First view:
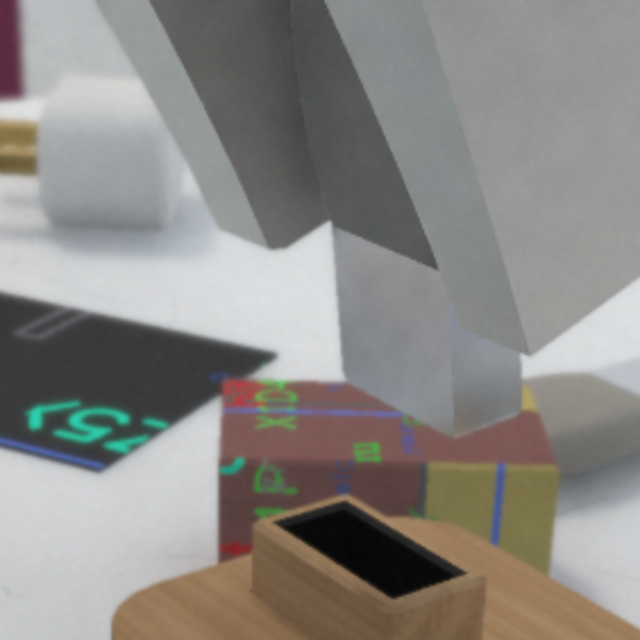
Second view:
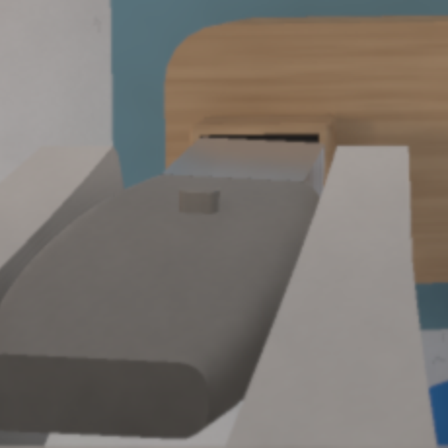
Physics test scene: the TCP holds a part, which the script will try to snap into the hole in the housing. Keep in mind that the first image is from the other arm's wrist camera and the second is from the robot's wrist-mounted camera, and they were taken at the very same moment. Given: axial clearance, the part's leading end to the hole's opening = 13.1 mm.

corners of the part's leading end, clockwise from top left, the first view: (347,382), (409,361), (517,415), (453,439)
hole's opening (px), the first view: (367,547)
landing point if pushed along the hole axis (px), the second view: (285,142)
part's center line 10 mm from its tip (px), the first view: (424,270)
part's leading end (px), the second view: (263,165)
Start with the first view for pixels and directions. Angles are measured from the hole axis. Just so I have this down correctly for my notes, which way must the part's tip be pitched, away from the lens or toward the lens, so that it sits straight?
Toward
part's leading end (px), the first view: (430,398)
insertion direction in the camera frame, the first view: [-0.06, 0.88, 0.47]
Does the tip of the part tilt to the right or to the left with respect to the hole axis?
right
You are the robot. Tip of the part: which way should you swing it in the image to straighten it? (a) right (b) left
b
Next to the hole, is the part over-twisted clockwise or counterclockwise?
clockwise
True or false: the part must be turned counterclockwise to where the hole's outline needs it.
True
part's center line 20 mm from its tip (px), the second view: (207,240)
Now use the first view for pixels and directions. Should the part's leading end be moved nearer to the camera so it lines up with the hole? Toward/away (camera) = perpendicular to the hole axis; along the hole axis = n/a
no
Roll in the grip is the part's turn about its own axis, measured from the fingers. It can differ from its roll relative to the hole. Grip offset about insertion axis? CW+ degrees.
+3°
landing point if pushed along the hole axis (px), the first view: (419,554)
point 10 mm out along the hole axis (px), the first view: (374,429)
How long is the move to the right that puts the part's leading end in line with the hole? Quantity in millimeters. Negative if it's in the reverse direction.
-4
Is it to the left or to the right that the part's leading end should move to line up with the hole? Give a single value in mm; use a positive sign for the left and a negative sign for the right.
4
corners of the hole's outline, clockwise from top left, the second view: (203,138), (316,136), (316,187), (203,189)
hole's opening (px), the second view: (260,163)
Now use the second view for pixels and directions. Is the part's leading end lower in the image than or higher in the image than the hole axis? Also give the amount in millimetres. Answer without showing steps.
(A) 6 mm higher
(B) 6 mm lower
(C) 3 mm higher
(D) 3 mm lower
C
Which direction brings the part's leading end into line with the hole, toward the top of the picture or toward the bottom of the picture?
down
